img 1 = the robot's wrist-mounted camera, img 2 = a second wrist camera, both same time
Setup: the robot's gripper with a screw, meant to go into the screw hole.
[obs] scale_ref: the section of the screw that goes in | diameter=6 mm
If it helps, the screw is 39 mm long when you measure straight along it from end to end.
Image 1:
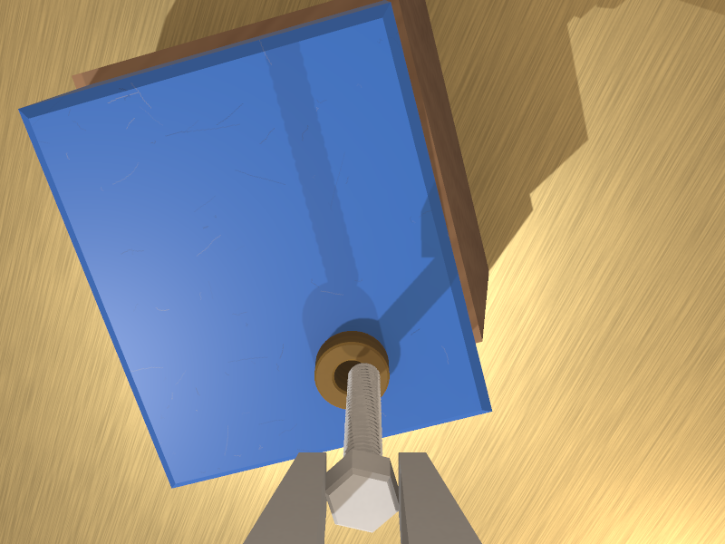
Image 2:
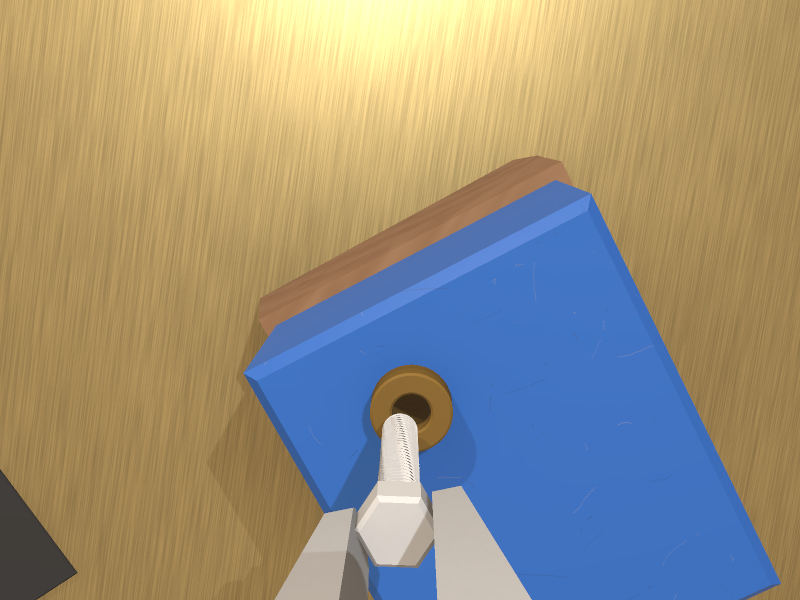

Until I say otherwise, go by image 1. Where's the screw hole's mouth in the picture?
[351, 377]

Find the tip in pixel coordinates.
[363, 377]

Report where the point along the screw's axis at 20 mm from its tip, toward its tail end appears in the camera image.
[363, 433]

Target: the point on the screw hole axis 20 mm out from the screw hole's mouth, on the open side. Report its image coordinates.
[350, 432]

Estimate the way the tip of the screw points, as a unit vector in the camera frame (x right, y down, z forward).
[0.01, -0.32, 0.95]

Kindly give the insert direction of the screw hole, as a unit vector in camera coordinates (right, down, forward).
[0.00, -0.32, 0.95]

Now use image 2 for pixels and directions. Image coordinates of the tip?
[400, 429]

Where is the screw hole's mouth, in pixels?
[411, 413]

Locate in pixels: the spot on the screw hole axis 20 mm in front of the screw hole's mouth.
[411, 456]

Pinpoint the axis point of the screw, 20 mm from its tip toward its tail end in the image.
[398, 476]

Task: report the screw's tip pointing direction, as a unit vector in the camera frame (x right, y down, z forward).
[0.01, -0.19, 0.98]

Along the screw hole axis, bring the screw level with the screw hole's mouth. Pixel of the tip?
[400, 424]

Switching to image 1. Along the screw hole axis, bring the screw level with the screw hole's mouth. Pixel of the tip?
[363, 370]

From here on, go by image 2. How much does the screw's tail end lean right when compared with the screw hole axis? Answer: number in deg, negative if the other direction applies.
0

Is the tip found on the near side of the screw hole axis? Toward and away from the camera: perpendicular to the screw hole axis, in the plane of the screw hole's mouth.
no

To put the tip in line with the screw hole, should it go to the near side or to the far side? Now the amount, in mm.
1.9 mm to the near side

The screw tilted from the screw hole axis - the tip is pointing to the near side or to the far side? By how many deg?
0°

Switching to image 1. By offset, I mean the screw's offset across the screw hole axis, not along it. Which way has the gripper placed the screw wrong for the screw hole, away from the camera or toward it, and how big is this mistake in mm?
Toward the camera, 1.5 mm.

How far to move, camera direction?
1.5 mm away from the camera.
